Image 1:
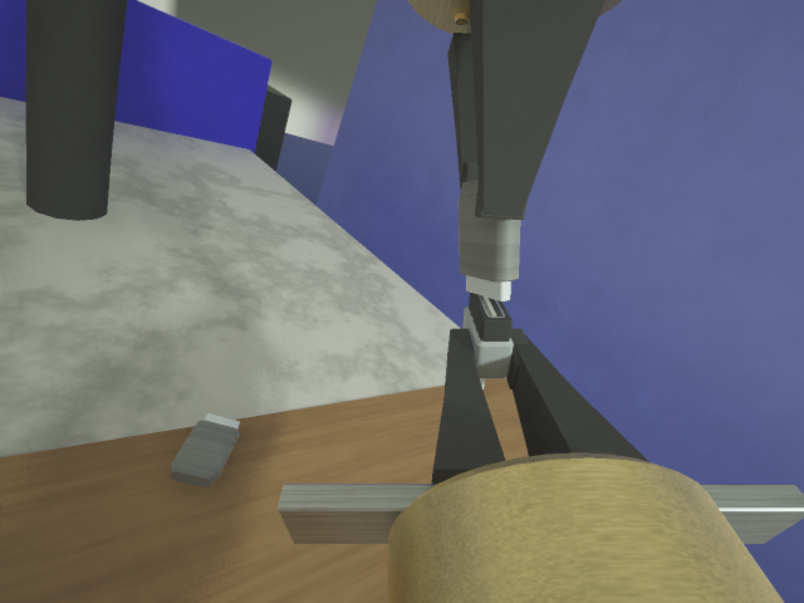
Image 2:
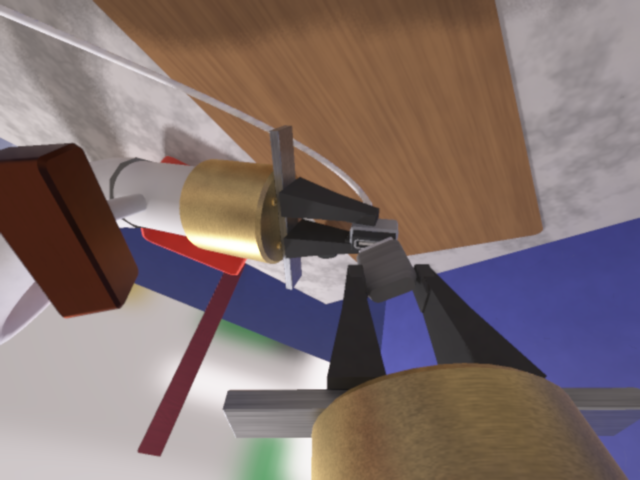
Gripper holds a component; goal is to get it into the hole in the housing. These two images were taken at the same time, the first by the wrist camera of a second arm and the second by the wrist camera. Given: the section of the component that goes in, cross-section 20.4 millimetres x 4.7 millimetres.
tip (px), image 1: (486, 295)
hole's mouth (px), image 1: (489, 302)
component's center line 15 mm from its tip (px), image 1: (487, 254)
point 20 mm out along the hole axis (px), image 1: (496, 250)
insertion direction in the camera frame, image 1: [0.00, 0.89, 0.46]
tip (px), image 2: (376, 246)
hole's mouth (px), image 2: (372, 245)
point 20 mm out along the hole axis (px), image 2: (371, 265)
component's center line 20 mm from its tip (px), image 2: (383, 265)
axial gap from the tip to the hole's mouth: 2.2 mm
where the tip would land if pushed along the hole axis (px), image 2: (376, 244)
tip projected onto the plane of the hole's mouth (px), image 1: (486, 300)
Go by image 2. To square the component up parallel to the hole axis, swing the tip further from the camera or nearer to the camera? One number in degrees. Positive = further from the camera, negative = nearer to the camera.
-3
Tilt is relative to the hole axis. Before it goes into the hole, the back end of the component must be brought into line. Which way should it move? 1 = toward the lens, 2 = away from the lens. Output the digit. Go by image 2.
2
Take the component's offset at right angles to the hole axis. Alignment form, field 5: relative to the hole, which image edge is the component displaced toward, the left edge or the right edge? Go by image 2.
Right edge
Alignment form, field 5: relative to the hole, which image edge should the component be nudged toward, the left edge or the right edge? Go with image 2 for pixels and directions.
Left edge
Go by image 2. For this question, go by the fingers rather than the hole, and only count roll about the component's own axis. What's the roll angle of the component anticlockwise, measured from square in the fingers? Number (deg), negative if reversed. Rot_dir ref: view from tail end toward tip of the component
26
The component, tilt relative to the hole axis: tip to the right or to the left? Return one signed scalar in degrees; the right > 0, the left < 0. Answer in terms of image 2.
-12
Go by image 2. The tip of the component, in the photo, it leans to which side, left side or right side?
left
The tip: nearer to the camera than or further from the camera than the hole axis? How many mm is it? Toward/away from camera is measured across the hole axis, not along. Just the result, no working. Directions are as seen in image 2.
nearer, 0.8 mm
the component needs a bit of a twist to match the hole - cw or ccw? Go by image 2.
cw
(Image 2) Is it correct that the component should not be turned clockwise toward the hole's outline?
No
